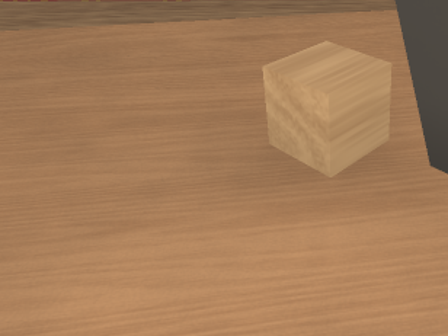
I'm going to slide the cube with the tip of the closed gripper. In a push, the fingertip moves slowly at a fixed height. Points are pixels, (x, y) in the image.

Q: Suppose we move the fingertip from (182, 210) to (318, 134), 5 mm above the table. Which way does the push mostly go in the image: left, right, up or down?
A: right

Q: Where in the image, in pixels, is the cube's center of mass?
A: (328, 104)

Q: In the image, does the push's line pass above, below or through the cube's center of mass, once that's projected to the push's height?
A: Through it

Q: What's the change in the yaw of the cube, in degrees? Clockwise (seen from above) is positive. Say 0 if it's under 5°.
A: 0
